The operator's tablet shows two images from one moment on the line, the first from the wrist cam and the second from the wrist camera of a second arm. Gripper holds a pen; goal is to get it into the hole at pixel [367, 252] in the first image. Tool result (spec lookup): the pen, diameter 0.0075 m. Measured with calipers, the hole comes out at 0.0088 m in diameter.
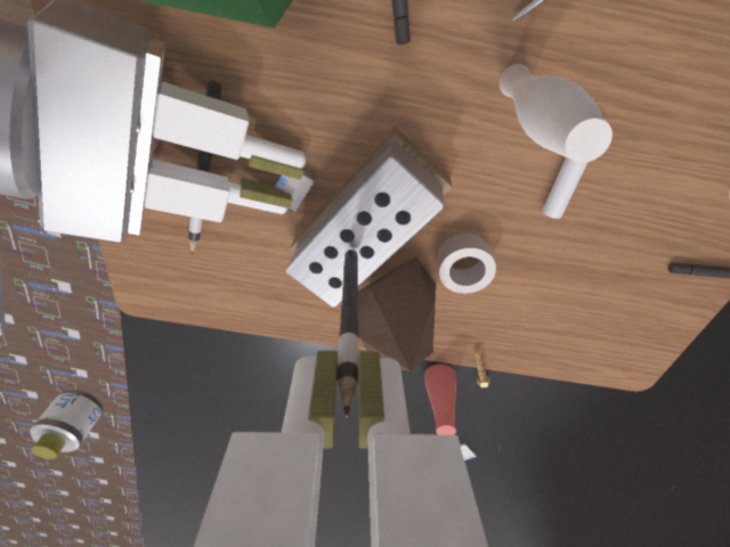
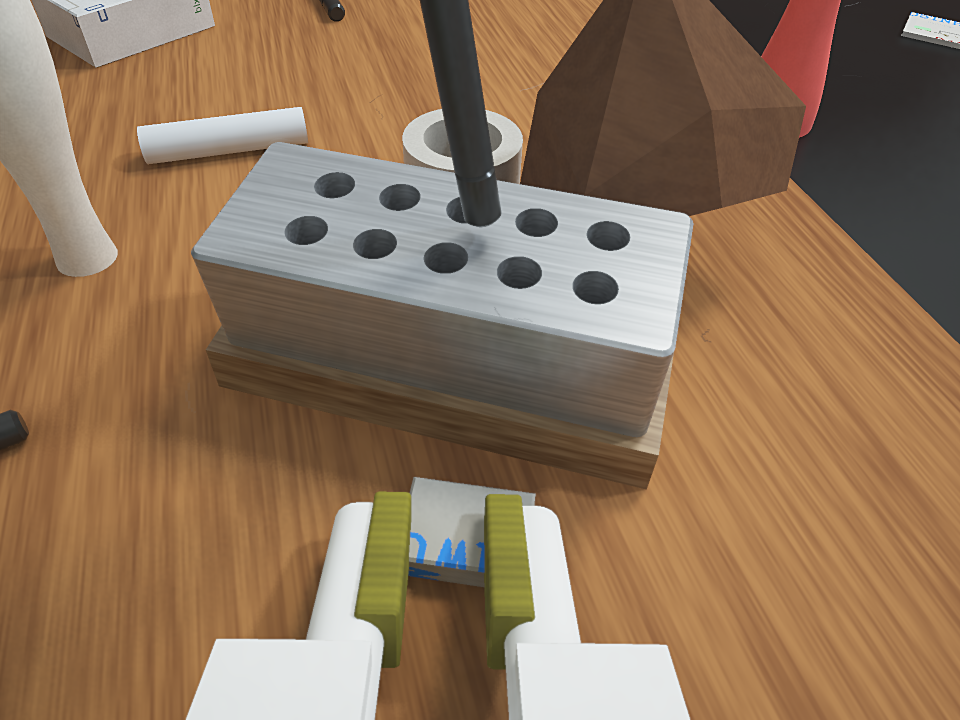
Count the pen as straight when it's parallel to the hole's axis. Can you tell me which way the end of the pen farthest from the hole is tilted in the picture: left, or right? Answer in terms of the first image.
Right

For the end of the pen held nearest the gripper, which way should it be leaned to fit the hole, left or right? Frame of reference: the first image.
left

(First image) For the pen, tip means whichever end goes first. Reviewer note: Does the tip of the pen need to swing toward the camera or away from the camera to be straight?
The tip needs to swing 8° toward the camera.

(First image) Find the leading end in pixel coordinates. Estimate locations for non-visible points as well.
(351, 254)

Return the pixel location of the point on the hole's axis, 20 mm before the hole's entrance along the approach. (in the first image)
(362, 270)

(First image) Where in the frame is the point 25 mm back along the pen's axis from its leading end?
(350, 274)

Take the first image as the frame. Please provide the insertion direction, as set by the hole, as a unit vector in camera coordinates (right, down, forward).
[0.13, -0.54, 0.83]

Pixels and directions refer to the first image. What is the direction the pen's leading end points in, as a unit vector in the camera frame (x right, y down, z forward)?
[-0.02, -0.46, 0.89]

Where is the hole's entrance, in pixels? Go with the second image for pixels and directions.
(467, 209)

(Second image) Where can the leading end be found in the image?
(483, 218)

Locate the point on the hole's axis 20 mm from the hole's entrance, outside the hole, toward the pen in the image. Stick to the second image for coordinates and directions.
(465, 125)

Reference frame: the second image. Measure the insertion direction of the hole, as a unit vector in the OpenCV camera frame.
[0.00, 0.61, 0.79]

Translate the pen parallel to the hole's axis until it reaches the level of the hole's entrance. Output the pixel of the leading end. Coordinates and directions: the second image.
(483, 234)

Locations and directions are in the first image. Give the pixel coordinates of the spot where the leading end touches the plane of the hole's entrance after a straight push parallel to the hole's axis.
(352, 251)
